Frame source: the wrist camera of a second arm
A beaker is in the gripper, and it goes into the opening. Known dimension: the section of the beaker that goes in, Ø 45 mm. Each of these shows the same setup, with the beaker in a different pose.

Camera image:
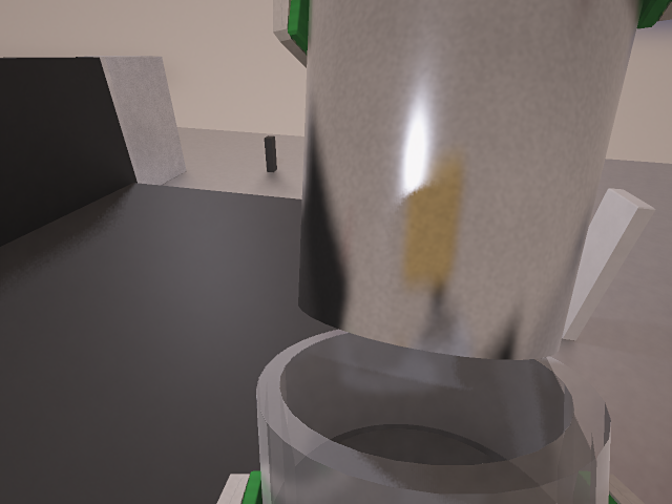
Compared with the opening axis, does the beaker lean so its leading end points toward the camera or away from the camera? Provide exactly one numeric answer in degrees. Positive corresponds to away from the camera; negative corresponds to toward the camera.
-4.9

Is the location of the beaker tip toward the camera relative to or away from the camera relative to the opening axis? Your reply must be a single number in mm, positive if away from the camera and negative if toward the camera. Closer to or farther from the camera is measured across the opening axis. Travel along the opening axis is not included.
-2.2

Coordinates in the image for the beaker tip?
[416, 315]

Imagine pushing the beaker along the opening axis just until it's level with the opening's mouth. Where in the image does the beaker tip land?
[417, 374]

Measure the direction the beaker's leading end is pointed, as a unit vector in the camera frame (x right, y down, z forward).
[-0.12, 0.99, 0.03]

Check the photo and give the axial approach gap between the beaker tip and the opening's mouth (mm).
11.7 mm

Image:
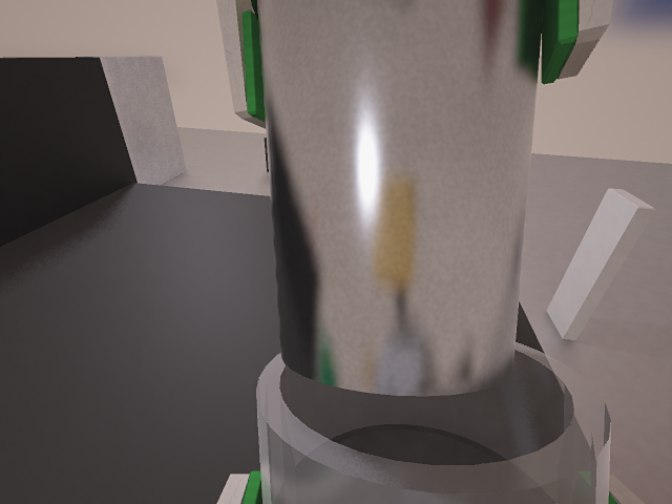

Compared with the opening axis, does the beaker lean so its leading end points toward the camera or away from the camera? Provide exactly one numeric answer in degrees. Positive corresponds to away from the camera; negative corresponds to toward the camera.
-6.4

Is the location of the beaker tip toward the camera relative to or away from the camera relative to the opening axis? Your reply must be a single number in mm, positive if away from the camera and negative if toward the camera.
2.2

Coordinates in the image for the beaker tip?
[390, 350]

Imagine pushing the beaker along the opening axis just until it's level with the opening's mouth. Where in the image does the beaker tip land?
[390, 363]

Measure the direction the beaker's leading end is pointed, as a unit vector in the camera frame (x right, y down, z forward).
[-0.01, 1.00, -0.03]

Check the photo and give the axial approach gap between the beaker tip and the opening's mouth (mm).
2.7 mm

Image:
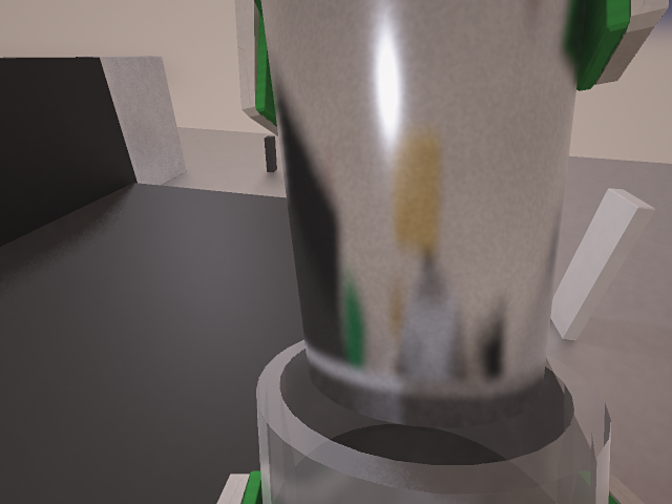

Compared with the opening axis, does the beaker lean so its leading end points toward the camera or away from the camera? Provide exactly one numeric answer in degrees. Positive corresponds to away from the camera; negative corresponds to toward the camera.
0.0

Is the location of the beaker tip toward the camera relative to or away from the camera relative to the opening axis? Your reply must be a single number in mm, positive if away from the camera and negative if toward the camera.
3.4

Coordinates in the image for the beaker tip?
[415, 361]

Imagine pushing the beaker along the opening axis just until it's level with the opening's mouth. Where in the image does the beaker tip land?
[415, 362]

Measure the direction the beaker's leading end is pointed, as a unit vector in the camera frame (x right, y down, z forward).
[0.04, 1.00, 0.08]

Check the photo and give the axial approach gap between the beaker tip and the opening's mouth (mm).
0.2 mm

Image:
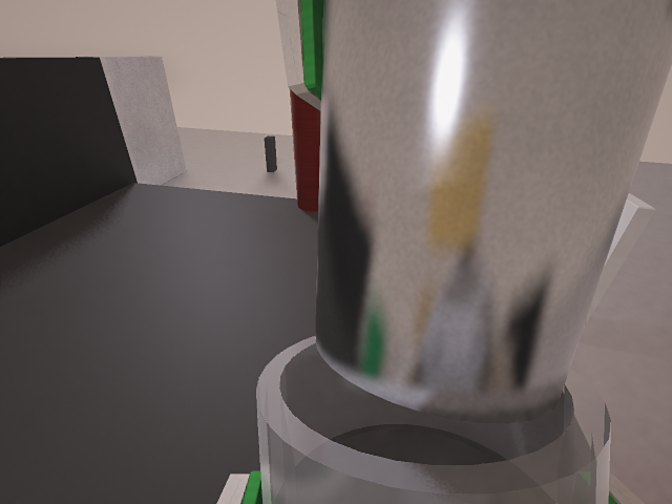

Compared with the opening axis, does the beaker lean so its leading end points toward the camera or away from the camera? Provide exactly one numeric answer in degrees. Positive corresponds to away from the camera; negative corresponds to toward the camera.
1.0

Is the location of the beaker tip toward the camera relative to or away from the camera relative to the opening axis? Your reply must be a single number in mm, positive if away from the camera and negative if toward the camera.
1.5

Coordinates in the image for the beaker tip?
[426, 348]

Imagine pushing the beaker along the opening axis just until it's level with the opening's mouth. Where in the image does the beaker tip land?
[426, 366]

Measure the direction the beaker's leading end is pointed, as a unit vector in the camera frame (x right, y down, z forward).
[-0.11, 0.98, 0.13]

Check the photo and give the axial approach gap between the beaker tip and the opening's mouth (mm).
3.7 mm

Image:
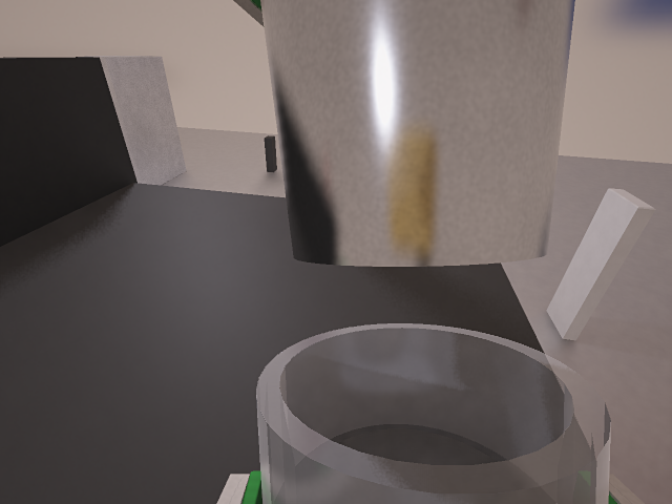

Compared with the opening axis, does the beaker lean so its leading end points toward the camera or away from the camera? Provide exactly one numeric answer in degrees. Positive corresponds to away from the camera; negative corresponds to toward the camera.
0.0

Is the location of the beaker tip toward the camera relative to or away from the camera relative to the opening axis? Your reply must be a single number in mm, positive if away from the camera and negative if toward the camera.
0.0

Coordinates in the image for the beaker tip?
[409, 251]

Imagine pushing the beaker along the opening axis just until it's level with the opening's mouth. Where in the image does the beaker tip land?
[411, 368]

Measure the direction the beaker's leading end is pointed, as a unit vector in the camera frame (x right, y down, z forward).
[0.04, 1.00, 0.08]

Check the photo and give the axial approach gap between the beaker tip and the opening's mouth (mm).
23.6 mm
